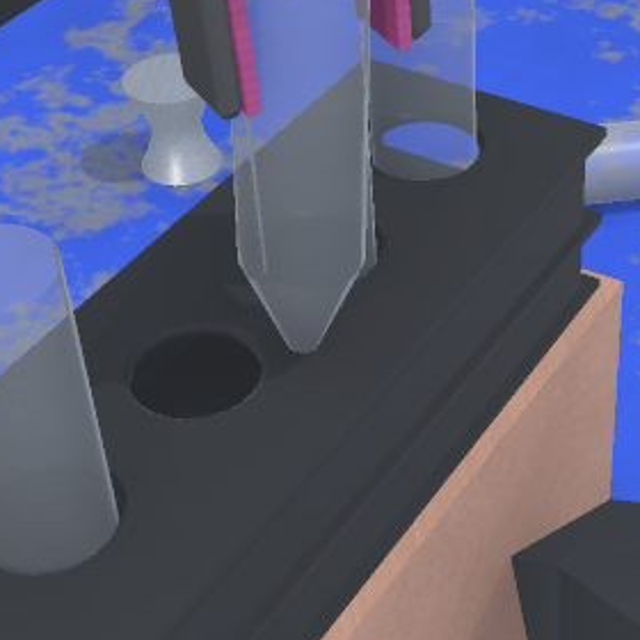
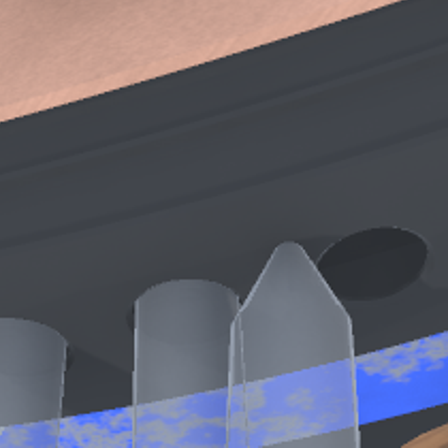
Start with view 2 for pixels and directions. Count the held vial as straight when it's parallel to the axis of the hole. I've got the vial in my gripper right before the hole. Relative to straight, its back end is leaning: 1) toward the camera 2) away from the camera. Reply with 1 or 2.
1
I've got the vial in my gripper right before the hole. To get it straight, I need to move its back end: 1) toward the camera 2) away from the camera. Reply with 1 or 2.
2
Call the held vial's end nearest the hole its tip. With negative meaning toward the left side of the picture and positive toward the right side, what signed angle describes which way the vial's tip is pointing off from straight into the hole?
+4°
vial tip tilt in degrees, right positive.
4
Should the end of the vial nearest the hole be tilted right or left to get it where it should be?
left
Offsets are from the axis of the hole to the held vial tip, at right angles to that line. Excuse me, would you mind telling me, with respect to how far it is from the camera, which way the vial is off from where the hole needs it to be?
Too near the camera
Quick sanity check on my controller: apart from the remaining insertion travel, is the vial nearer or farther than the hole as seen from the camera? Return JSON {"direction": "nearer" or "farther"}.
{"direction": "nearer"}
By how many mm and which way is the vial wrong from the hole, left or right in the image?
12 mm left
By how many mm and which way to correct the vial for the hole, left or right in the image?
12 mm right
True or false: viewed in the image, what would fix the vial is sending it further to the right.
True
